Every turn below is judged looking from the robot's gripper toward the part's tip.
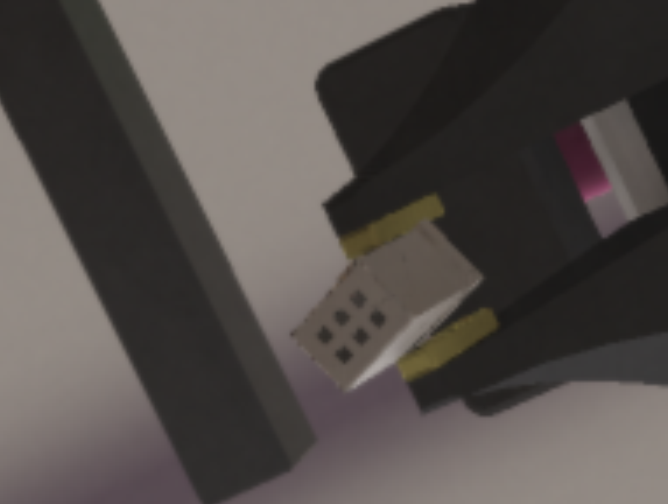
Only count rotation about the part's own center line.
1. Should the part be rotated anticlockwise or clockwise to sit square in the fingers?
Anticlockwise
